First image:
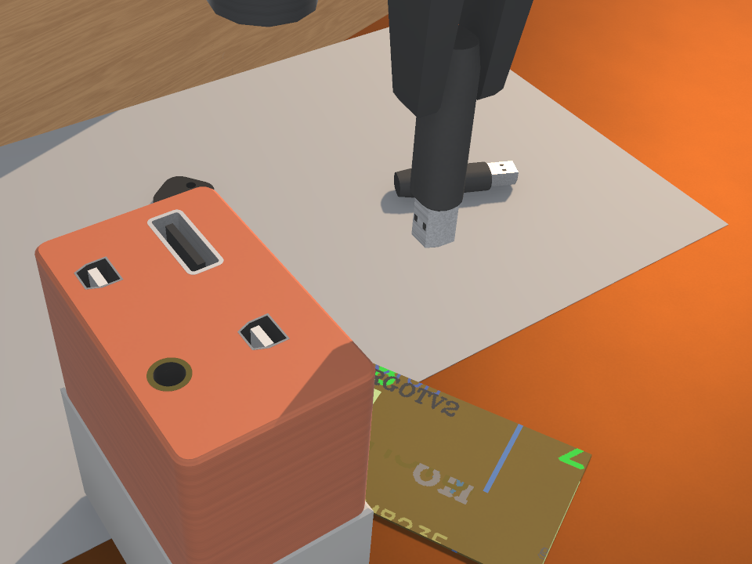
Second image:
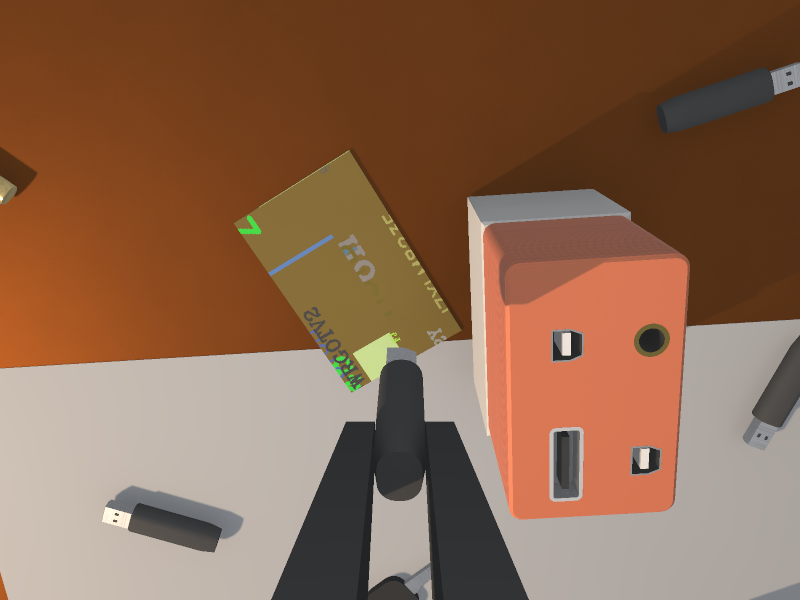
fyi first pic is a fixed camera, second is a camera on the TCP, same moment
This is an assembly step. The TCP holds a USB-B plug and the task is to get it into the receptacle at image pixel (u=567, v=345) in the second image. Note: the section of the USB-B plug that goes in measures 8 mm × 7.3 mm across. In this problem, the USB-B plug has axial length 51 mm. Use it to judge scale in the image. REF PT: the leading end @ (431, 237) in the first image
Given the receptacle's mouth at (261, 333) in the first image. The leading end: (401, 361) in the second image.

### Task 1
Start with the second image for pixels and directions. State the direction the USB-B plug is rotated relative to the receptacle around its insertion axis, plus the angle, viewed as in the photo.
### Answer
clockwise, 4°
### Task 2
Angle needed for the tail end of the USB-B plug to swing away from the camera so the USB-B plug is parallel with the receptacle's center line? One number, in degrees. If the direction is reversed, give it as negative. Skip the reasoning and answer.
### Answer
-1
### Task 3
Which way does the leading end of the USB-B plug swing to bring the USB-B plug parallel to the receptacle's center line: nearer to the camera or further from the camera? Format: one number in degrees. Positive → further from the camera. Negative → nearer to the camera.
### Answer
1
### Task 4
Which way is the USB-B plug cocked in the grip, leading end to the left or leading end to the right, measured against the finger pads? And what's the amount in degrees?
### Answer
right, 1 deg
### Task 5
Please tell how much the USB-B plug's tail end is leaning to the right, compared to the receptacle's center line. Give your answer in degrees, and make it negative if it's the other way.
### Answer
-1
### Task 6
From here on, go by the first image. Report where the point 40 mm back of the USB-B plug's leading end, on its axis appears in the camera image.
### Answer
(448, 85)
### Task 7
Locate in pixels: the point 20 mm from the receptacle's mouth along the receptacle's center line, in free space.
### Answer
(259, 265)
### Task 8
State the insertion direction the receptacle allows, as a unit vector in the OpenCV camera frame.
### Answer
[-0.05, 0.73, 0.68]
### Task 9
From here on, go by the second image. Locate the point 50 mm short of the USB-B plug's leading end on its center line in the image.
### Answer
(399, 473)
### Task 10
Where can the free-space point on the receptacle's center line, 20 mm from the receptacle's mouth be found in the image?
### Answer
(586, 376)
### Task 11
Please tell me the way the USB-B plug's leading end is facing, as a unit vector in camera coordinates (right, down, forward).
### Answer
[0.01, -0.33, 0.94]
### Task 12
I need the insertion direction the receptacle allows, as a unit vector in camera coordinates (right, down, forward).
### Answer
[0.00, -0.31, 0.95]
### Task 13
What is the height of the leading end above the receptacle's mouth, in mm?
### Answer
9.7 mm
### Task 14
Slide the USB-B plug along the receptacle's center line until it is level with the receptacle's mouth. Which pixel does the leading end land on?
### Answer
(401, 347)
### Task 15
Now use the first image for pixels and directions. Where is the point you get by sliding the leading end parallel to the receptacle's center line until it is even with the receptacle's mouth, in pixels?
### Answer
(427, 268)
